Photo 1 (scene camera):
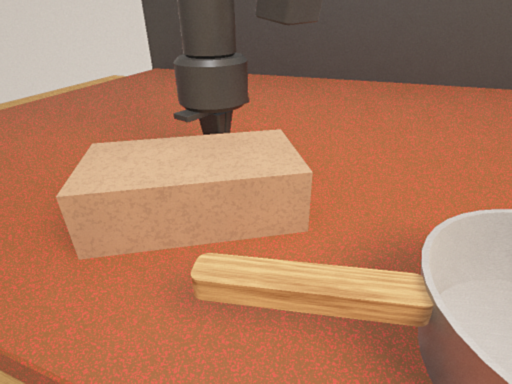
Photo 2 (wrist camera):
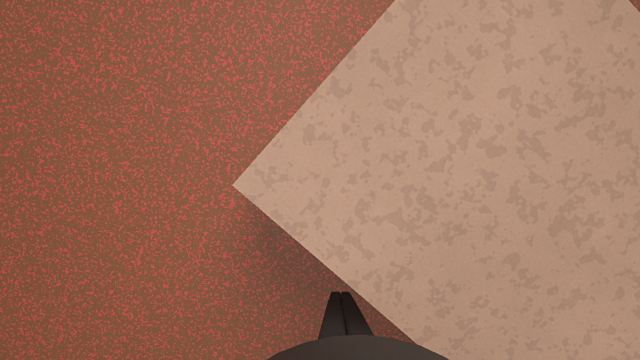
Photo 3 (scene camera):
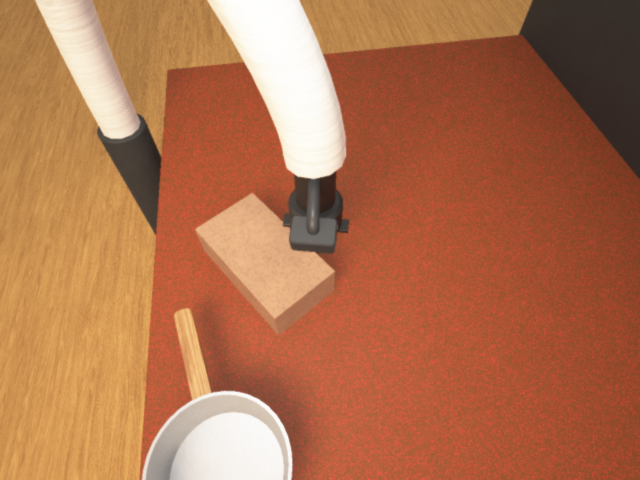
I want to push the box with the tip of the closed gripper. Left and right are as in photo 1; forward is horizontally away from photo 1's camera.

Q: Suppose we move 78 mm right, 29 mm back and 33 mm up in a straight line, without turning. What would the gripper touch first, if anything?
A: The box
